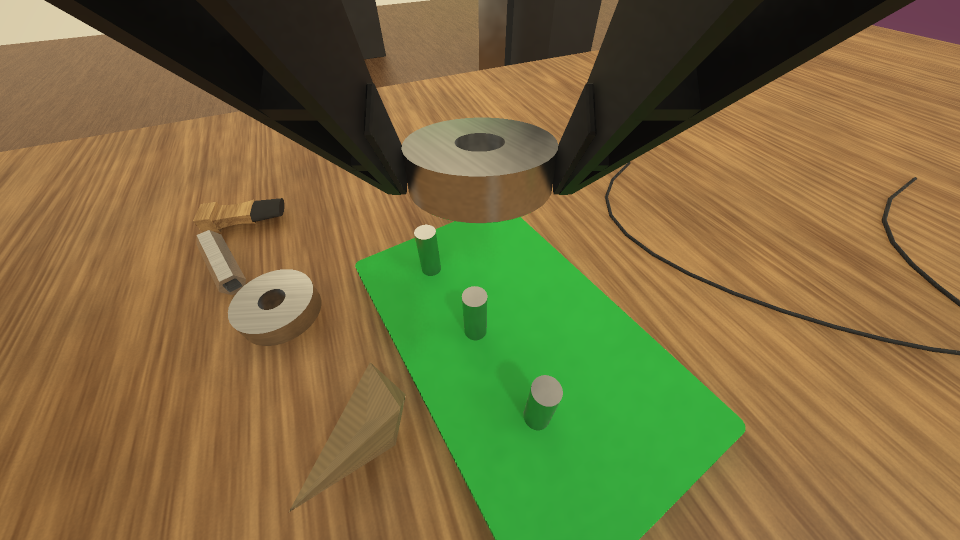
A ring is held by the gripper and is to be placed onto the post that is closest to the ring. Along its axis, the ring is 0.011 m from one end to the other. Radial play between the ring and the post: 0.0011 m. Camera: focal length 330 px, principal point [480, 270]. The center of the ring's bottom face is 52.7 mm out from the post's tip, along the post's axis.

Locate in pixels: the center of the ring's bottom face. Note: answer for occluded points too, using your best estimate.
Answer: [480, 184]
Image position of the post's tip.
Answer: [474, 296]
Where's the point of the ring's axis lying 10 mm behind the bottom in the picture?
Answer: [479, 147]
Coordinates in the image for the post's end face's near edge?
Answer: [474, 307]
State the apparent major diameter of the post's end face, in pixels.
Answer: 26 px
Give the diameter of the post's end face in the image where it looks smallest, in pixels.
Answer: 21 px
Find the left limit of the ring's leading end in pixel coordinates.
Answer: [409, 186]
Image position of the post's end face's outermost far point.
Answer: [474, 286]
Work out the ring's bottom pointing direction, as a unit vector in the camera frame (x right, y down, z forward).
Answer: [0.01, 0.75, 0.66]
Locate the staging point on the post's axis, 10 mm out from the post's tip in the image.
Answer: [474, 280]
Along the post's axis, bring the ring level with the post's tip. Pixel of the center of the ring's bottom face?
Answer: [480, 299]
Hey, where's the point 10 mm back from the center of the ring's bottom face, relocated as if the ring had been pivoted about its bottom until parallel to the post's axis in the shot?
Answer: [480, 150]
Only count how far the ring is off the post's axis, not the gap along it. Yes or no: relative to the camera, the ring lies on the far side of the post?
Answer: No
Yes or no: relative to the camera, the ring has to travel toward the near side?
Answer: No
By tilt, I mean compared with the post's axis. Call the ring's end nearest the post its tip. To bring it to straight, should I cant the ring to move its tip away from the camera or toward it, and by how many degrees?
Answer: Tip away from the camera, 8.1°
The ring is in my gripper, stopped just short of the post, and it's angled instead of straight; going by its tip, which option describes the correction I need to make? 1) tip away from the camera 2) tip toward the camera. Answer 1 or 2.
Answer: 1
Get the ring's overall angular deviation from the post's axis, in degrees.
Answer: 8.1°
